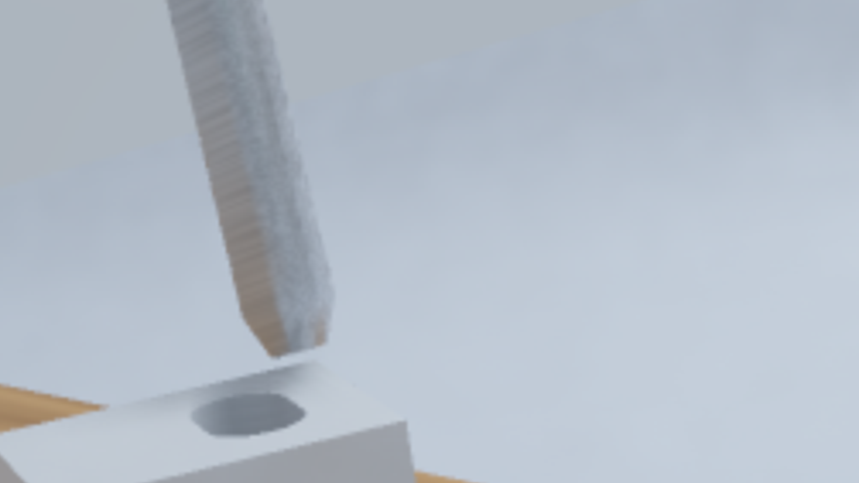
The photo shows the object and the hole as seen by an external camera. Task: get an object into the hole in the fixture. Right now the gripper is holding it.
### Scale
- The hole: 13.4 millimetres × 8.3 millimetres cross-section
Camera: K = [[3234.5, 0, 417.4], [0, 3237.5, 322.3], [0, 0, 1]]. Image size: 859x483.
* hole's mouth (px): (247, 414)
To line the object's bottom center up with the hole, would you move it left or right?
left
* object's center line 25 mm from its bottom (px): (231, 67)
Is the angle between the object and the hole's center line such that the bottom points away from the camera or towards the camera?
towards
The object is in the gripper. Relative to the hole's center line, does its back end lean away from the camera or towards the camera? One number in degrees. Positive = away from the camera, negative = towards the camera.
16
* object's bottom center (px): (299, 351)
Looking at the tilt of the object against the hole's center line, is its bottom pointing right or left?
right
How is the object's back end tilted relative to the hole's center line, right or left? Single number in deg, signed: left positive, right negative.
4
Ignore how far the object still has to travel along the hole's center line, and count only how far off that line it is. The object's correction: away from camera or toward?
Toward the camera.
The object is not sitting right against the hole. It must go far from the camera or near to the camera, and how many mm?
Near to the camera, by 10.9 mm.
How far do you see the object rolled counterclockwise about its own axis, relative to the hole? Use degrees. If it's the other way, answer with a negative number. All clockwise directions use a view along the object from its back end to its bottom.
15
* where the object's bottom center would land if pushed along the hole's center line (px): (302, 371)
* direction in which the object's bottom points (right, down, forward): [0.23, 0.97, -0.03]
